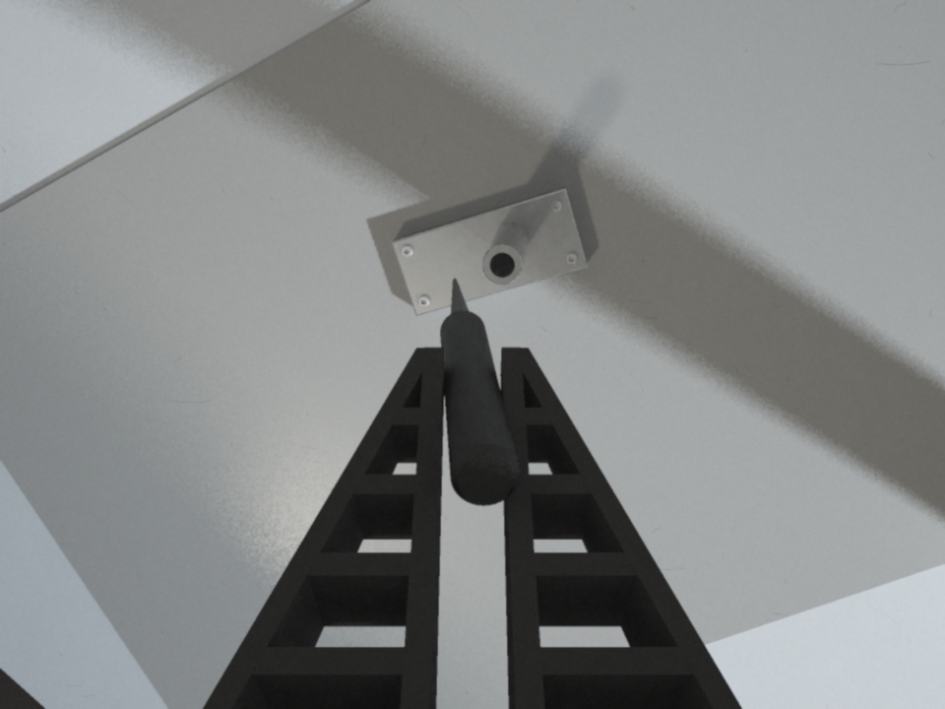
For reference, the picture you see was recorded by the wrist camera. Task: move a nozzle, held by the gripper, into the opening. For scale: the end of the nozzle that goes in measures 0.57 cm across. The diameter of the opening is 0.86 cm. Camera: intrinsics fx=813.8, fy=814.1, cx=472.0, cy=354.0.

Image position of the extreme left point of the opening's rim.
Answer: (489, 264)
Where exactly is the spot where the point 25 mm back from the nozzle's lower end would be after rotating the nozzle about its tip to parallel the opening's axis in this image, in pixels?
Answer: (441, 301)
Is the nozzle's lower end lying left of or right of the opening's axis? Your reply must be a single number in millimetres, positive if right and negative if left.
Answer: -8.4
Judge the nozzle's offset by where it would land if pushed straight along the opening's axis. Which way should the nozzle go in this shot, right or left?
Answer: It should go right.
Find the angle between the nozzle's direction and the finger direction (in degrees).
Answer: 28
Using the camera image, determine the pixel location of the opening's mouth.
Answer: (502, 265)
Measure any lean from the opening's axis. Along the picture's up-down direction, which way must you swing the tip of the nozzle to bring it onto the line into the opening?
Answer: Downward
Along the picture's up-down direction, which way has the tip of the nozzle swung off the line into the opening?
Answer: Upward
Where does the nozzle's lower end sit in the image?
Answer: (454, 280)
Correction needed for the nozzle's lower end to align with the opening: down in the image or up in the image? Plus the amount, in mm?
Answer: 7.7 mm down
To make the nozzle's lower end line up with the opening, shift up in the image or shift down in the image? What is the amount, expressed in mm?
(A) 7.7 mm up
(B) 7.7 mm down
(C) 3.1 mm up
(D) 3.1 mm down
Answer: B
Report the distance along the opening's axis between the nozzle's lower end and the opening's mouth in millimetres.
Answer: Hard to tell from nearly end-on: about 50 to 79 mm. A side view would settle it.
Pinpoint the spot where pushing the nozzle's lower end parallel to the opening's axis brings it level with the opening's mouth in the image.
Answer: (477, 242)
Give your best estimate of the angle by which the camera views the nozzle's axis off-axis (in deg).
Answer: 15
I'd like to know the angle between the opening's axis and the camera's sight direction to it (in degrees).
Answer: 11
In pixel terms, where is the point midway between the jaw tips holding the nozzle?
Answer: (472, 361)
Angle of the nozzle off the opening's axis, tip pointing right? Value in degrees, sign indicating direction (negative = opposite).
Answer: -9
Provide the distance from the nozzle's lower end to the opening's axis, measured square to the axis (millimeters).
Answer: 11.4
